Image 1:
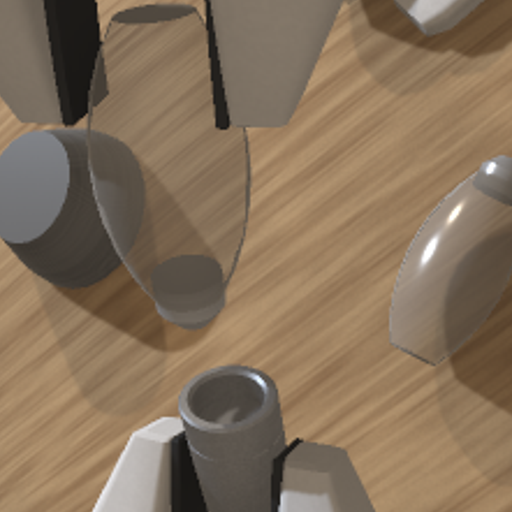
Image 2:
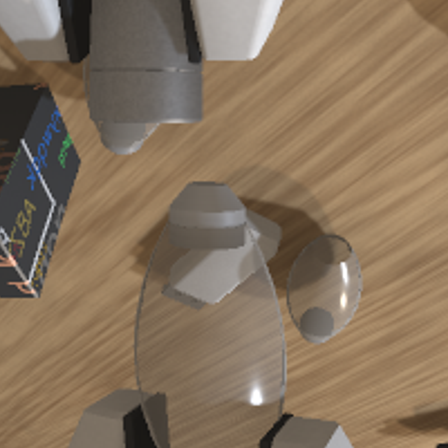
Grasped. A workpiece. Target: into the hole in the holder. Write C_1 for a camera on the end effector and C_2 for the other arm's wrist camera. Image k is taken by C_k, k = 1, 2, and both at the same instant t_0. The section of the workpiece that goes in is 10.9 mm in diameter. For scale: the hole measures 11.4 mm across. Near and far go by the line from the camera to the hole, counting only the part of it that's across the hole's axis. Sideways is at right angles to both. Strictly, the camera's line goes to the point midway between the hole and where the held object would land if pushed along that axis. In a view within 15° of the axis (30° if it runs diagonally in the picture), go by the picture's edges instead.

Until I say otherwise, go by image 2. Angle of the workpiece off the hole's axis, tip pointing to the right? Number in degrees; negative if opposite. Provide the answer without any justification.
+2
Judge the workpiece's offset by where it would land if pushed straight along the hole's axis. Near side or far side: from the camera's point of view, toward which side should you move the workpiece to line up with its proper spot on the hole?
Near side
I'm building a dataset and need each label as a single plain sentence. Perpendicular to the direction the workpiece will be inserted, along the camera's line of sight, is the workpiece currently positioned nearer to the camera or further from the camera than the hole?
It is positioned further from the camera.
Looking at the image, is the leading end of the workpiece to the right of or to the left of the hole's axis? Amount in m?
Right, 0.0085 m
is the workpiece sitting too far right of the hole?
yes
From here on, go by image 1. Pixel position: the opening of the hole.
(227, 395)
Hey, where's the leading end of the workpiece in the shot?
(194, 319)
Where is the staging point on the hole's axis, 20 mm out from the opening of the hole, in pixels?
(206, 286)
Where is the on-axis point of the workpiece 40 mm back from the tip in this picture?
(158, 68)
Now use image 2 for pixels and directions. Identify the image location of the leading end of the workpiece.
(207, 183)
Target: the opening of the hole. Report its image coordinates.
(145, 121)
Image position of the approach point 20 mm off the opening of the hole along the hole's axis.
(149, 268)
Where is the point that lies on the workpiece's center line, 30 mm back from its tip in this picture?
(211, 383)
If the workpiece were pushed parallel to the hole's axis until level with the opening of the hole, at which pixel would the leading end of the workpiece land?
(206, 121)
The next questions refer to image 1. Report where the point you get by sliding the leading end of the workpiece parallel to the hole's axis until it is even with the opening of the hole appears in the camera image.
(203, 363)
